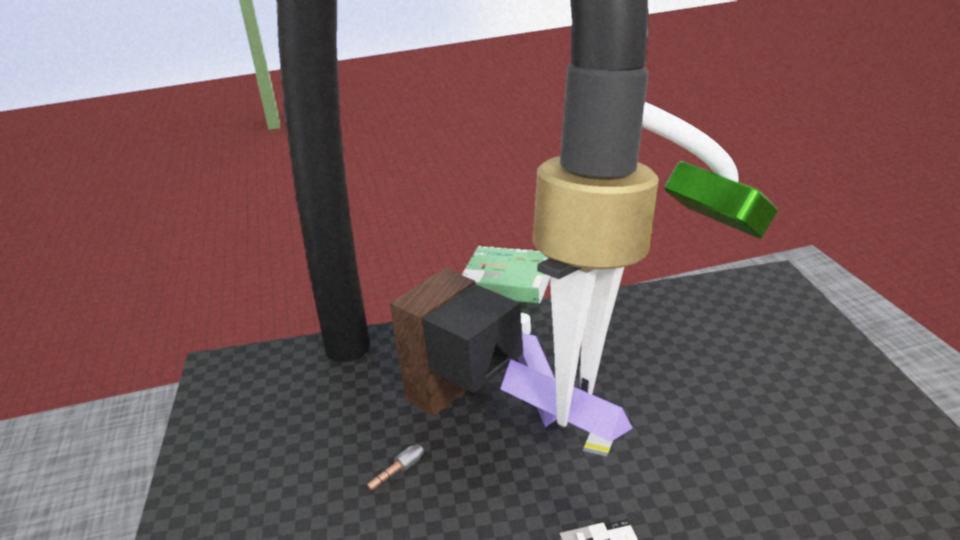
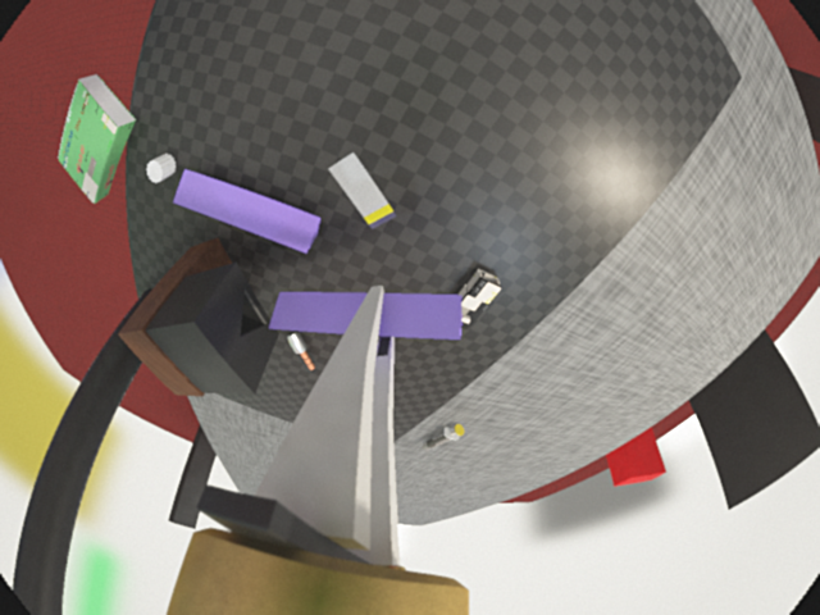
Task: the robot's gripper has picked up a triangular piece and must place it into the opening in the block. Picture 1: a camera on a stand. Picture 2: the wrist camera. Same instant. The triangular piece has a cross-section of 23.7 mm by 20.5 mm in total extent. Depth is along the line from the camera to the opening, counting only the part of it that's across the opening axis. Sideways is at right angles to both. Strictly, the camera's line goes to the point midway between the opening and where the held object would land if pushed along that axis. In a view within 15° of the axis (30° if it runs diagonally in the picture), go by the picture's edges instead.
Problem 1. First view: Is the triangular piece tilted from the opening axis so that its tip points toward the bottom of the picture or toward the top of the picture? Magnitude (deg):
down, 1°
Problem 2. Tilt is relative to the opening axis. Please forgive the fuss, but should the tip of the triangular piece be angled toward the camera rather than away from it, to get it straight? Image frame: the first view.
Yes
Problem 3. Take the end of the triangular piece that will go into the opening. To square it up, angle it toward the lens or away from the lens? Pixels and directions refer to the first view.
Toward the lens
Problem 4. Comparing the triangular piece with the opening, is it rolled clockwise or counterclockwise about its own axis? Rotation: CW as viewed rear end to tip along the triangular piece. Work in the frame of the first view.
clockwise
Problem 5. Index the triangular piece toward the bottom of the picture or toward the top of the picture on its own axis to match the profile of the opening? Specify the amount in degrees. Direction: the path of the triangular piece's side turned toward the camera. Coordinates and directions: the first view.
down, 9°
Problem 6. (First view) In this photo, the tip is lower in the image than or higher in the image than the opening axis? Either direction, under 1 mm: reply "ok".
lower
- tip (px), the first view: (511, 375)
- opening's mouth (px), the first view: (497, 359)
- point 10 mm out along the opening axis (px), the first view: (507, 364)
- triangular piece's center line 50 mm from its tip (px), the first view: (560, 397)
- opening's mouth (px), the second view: (251, 316)
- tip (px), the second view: (280, 314)
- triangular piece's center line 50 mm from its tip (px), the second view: (356, 318)
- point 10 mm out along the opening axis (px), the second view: (263, 315)
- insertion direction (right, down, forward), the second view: [-0.98, 0.12, 0.15]
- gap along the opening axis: 17.8 mm
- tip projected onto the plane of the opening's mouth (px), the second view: (257, 318)
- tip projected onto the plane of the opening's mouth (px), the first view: (493, 366)
